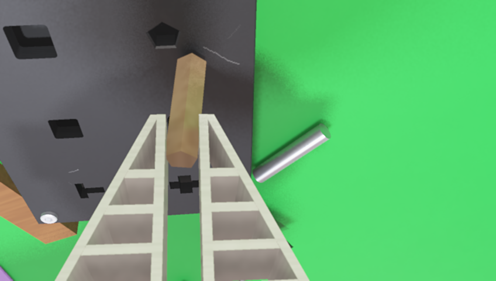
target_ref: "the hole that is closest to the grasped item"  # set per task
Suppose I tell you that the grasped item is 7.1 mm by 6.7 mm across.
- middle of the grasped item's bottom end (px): (191, 63)
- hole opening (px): (164, 36)
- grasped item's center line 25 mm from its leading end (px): (182, 147)
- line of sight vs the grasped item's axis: 47.6°
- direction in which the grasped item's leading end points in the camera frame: [0.02, -0.83, 0.56]
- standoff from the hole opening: 2.0 mm
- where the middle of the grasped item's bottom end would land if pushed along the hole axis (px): (191, 58)
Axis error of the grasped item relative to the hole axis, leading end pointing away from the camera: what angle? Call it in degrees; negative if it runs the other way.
-5.9
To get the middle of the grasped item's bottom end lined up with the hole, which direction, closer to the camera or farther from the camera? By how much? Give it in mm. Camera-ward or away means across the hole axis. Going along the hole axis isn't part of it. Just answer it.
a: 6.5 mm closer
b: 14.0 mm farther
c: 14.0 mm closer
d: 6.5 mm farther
a
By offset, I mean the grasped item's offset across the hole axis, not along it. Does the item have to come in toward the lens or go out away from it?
in
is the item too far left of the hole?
no
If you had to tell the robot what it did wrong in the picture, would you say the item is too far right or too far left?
I'd say it's too far right.
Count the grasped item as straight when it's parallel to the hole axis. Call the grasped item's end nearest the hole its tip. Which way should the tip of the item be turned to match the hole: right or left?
Left
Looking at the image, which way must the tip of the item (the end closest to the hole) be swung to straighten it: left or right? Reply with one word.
left
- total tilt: 8.0°
